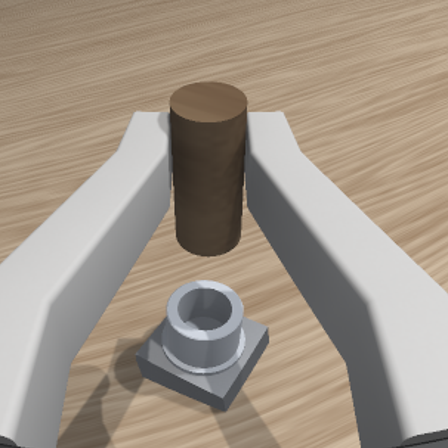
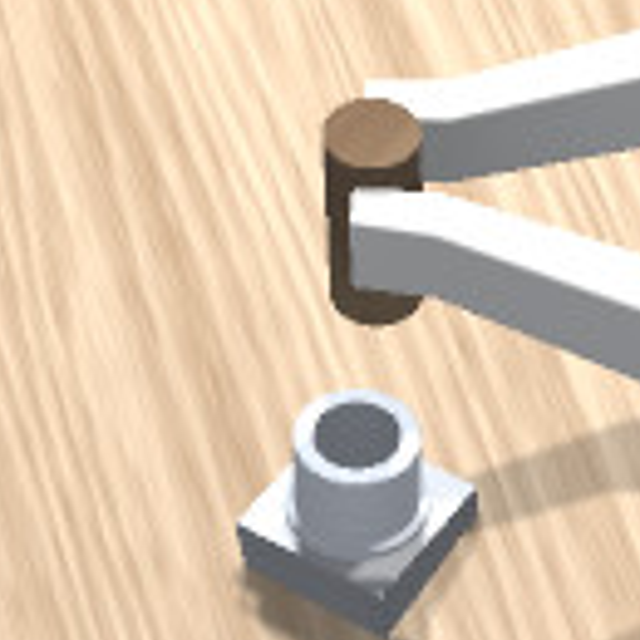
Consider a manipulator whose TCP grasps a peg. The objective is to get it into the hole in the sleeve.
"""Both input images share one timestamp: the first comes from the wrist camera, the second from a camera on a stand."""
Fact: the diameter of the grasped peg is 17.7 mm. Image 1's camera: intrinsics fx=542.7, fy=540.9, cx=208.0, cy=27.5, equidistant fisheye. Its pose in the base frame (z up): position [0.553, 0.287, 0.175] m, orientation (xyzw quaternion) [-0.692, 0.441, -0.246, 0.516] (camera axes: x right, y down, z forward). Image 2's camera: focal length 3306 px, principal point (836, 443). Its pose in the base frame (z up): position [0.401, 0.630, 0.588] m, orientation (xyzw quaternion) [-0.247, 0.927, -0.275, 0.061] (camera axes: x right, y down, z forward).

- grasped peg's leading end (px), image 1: (208, 233)
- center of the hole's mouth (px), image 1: (204, 308)
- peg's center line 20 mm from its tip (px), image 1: (208, 177)
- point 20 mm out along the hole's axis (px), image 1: (206, 271)
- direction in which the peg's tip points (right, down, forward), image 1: [0.00, 0.91, 0.41]
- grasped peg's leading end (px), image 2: (377, 291)
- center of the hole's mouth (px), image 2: (356, 435)
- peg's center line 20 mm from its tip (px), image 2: (374, 219)
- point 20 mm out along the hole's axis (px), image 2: (356, 367)
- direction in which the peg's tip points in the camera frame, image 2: [-0.08, 0.63, 0.77]
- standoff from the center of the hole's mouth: 42 mm
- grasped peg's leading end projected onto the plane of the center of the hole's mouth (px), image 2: (376, 436)
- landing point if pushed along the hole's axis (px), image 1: (204, 318)
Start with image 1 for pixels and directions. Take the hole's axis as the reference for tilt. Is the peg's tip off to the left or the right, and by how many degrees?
The right, 1.8°
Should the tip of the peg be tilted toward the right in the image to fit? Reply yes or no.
no
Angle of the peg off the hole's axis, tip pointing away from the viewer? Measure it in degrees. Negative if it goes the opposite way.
-1.2
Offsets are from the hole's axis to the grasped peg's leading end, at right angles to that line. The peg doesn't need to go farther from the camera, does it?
Yes, it does.
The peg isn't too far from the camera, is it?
No, it isn't.
